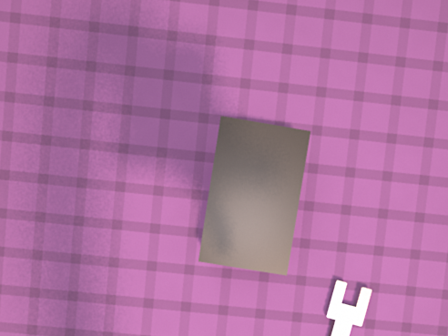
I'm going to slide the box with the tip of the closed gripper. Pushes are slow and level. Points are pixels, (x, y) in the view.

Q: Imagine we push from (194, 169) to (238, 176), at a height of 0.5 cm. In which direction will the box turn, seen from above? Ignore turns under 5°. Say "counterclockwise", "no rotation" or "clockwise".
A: clockwise
